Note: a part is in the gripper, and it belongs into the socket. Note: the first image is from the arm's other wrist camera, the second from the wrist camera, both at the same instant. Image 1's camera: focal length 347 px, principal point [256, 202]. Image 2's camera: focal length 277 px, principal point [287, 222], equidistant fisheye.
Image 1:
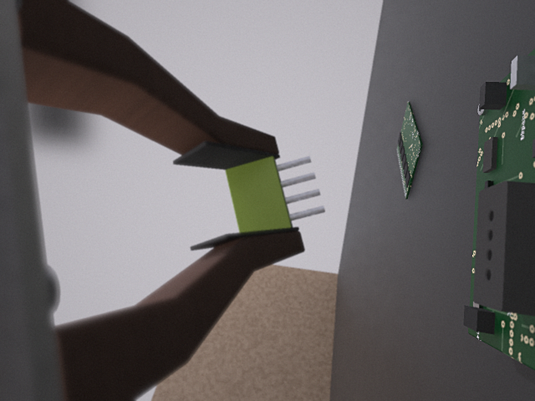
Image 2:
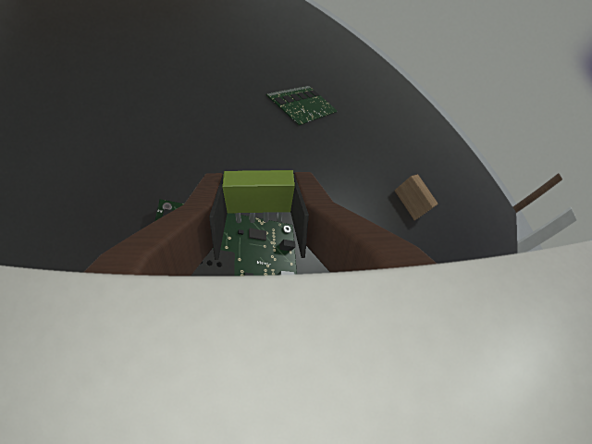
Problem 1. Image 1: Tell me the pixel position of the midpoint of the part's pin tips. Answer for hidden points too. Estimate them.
[317, 183]

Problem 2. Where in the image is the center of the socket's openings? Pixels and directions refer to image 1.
[489, 245]

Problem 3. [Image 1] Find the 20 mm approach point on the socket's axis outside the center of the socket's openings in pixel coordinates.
[407, 235]

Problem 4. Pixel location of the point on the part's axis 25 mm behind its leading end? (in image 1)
[235, 205]

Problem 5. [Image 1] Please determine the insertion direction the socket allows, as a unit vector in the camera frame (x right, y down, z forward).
[0.97, 0.10, -0.20]

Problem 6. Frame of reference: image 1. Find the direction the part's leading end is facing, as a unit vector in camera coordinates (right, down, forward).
[0.96, -0.26, -0.13]

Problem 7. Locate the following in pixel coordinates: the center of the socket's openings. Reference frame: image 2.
[204, 262]

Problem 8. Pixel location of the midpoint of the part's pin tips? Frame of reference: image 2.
[259, 220]

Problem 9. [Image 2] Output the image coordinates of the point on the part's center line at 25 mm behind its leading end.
[258, 177]

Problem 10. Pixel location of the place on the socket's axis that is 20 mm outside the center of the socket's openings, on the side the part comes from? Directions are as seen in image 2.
[213, 245]

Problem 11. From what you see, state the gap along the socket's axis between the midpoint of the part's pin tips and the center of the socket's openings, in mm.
45.3 mm

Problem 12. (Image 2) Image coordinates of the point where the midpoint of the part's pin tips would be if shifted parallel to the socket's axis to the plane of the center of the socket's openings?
[227, 265]

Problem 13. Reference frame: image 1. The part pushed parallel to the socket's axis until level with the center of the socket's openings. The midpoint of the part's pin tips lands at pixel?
[490, 199]

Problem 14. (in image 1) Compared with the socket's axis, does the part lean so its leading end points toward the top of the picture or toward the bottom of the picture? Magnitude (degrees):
Up, 21°

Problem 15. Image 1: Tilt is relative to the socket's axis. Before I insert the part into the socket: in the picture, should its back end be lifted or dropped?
Lifted
